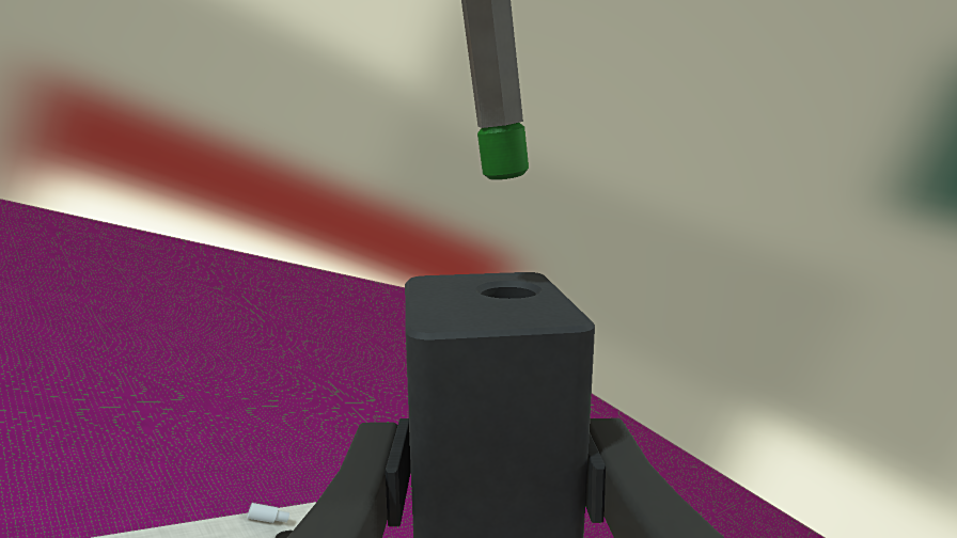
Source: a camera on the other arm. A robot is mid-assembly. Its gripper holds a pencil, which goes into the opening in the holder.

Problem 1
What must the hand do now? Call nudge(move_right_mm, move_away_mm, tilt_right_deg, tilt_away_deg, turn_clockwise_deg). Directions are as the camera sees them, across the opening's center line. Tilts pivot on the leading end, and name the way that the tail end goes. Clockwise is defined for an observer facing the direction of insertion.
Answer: nudge(0.6, -2.3, 7, 6, 0)
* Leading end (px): [506, 176]
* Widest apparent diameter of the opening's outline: 55 px
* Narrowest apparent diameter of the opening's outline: 15 px
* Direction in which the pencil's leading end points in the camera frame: [0.14, 0.93, 0.33]
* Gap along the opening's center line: 20.7 mm
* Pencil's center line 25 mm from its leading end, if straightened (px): [507, 27]
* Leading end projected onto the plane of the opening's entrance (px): [505, 285]
